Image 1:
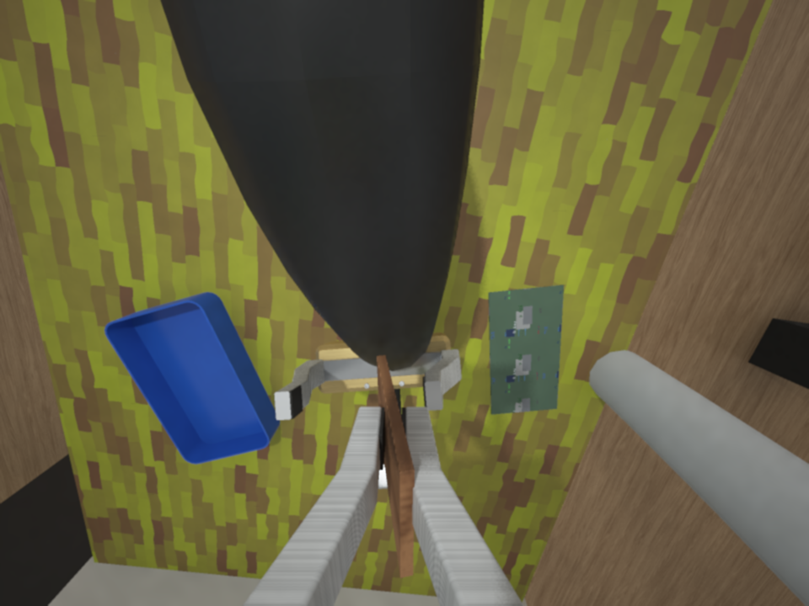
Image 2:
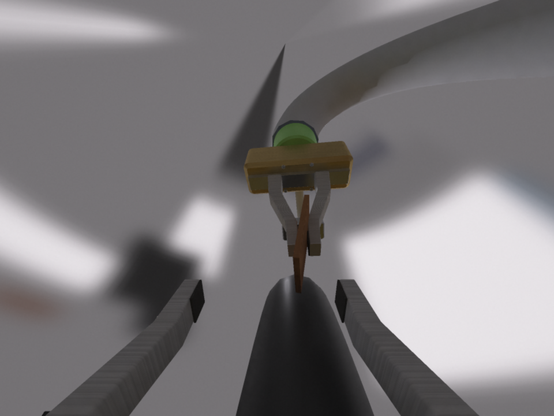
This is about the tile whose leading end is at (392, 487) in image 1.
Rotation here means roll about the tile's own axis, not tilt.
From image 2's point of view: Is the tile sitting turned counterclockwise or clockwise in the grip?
clockwise
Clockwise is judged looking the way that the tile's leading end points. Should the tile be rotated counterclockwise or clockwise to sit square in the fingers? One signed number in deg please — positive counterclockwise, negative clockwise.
-11
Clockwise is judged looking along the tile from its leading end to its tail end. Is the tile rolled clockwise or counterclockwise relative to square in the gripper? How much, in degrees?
clockwise, 11 degrees
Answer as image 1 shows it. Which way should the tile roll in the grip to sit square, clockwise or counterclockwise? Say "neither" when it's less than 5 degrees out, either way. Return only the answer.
clockwise
